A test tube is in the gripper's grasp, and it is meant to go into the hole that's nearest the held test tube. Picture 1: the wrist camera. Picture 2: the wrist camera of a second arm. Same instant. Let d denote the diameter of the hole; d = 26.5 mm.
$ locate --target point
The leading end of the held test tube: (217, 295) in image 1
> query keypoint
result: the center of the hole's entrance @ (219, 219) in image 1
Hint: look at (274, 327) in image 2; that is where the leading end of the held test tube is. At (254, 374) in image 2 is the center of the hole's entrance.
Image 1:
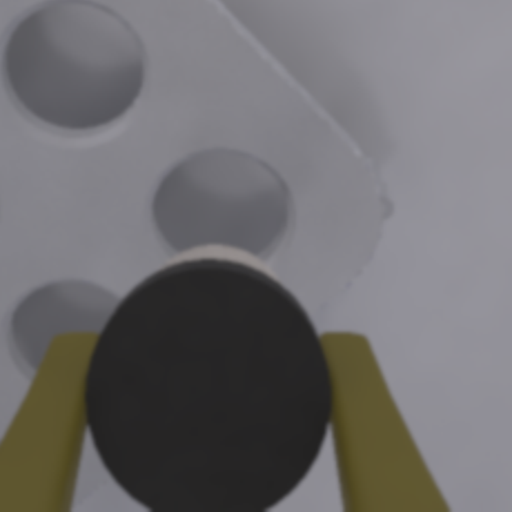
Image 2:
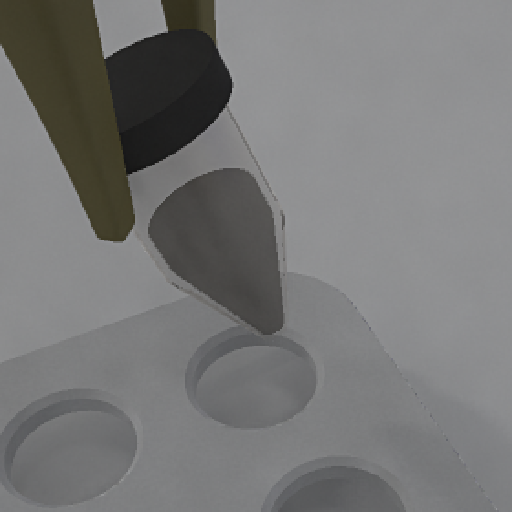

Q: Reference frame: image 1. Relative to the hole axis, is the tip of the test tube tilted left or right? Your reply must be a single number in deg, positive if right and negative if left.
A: +1
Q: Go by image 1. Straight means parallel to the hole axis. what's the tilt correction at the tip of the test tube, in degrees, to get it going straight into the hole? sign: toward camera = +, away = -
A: +20°
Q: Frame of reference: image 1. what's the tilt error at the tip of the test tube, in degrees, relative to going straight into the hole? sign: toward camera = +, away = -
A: -20°
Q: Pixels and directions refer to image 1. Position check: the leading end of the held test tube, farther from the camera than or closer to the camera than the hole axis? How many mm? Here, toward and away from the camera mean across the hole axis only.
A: Farther, 6.0 mm
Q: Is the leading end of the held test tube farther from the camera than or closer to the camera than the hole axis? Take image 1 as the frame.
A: Farther
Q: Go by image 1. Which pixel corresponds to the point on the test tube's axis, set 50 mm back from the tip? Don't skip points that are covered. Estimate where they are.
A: (209, 384)
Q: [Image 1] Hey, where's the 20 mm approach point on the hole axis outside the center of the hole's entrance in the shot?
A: (219, 276)
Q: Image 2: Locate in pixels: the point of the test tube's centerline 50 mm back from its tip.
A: (142, 107)
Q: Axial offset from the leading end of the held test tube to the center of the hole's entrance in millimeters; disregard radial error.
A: 16.4 mm
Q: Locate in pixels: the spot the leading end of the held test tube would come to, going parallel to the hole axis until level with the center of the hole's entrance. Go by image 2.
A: (281, 381)
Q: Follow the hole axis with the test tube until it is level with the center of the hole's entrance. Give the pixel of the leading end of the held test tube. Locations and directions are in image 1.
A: (217, 247)
